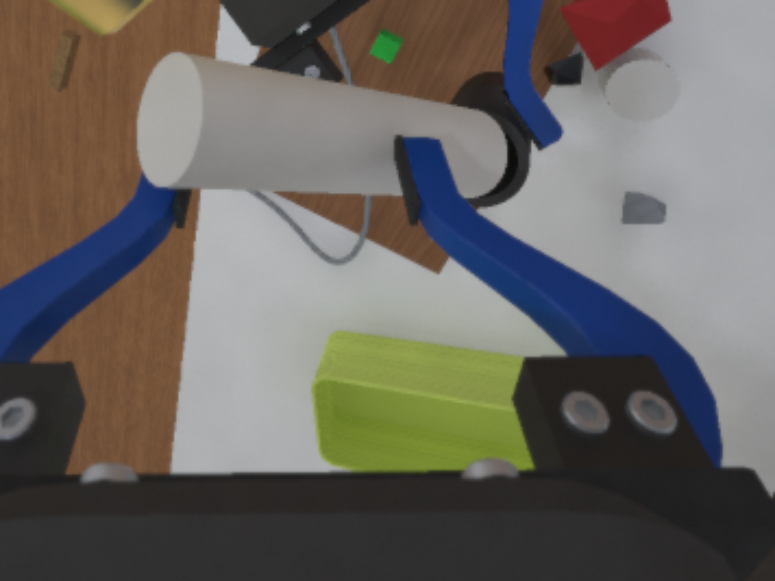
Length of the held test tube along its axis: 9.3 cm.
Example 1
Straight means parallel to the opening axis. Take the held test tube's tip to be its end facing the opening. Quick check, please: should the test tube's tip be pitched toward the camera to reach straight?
Yes
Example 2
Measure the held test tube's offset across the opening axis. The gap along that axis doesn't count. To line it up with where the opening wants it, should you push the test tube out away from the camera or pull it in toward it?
Push out
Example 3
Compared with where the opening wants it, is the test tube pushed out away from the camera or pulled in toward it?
Pulled in
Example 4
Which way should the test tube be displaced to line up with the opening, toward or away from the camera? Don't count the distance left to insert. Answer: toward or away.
away
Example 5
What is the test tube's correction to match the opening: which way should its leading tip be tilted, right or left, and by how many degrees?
Left, 32 degrees
